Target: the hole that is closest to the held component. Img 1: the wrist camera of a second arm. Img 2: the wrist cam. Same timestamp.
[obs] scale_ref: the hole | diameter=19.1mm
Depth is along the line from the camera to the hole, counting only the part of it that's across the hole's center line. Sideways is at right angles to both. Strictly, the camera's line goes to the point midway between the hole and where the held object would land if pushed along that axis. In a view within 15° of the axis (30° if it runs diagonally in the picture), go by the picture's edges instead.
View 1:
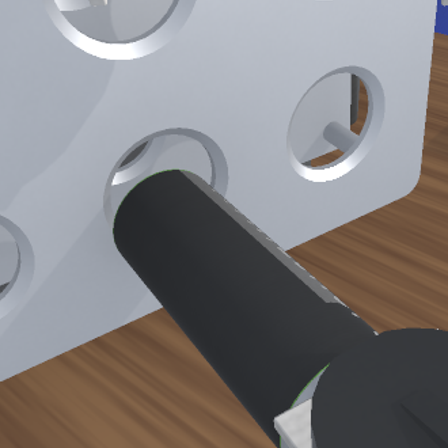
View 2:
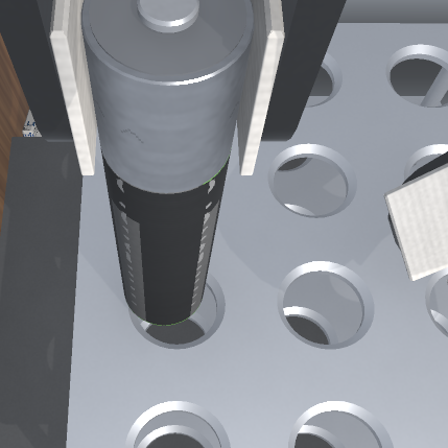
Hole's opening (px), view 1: (168, 192)
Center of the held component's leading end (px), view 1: (164, 219)
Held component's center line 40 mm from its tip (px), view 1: (307, 367)
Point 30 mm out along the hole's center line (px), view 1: (263, 292)
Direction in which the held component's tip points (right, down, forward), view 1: [-0.56, -0.52, 0.65]
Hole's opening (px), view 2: (176, 303)
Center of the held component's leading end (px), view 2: (163, 288)
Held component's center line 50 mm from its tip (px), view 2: (166, 122)
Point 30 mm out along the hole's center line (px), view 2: (180, 228)
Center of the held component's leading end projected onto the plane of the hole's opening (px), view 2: (163, 293)
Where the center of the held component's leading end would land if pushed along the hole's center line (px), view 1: (158, 212)

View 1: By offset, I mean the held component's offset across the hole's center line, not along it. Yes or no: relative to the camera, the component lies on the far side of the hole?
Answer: Yes

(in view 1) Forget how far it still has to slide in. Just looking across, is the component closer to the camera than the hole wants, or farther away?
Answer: farther away

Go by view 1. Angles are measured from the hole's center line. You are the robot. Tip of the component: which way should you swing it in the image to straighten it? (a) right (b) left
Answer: a

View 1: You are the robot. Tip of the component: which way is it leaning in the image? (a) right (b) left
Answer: b

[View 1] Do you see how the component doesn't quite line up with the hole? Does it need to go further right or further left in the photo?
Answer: It needs to go further right.

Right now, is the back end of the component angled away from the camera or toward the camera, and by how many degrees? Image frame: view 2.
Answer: Toward the camera, 2 degrees

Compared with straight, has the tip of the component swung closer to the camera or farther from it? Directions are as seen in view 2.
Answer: farther

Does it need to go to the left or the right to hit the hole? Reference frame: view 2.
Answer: right

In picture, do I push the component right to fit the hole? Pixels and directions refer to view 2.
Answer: Yes
